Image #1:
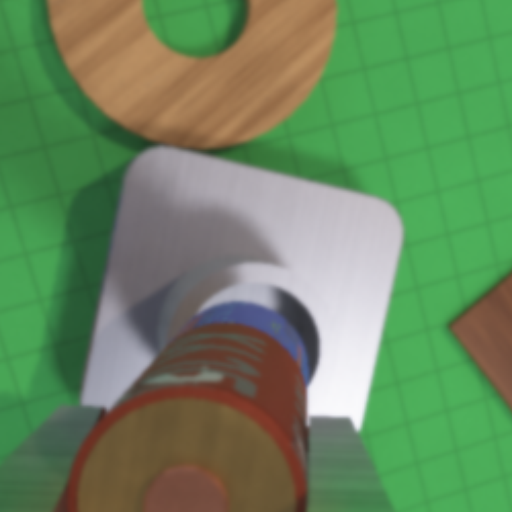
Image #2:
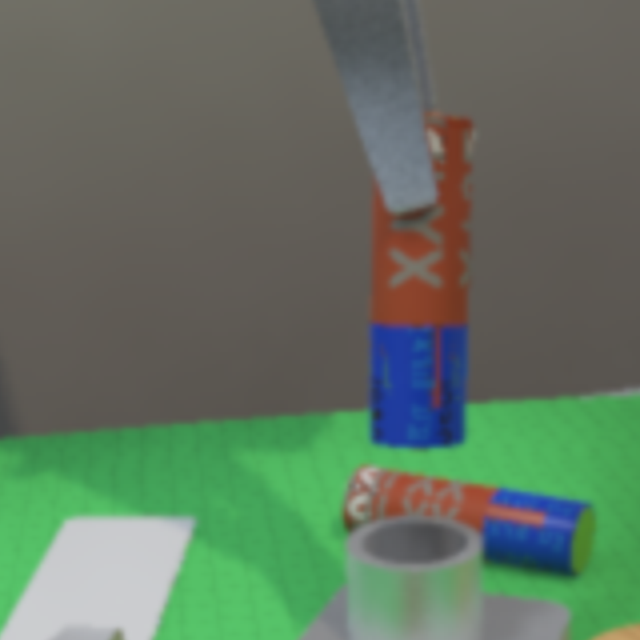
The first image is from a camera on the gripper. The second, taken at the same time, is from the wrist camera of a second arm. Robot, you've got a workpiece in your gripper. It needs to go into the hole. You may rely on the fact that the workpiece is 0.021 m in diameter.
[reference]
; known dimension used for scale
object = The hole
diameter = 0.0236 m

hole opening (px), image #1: [254, 350]
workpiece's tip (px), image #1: [239, 369]
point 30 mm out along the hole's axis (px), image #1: [284, 380]
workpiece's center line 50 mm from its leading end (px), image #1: [208, 448]
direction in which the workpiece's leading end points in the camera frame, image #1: [-0.06, -0.15, 0.99]
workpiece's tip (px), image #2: [417, 442]
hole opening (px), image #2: [414, 542]
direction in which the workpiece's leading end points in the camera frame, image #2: [-0.03, 0.97, 0.22]
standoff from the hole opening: 21.2 mm
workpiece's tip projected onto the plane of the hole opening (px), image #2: [418, 532]
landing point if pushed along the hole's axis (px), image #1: [222, 348]

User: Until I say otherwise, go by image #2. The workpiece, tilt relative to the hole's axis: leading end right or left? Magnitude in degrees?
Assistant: left, 1 deg

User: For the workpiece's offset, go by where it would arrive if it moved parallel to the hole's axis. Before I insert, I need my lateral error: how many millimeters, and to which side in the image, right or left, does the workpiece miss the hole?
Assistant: 0.9 mm, right

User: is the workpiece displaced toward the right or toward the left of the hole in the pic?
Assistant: toward the right

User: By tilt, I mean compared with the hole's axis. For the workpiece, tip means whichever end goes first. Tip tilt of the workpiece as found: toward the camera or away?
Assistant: As found, the tip is tilted 11° toward the camera.

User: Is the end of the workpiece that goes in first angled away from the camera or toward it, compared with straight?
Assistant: toward

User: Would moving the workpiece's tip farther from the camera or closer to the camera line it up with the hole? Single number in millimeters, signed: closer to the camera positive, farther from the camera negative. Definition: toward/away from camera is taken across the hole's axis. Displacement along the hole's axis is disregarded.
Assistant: +5.4

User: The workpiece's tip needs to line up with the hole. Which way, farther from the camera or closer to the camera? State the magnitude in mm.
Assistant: closer, 5.4 mm
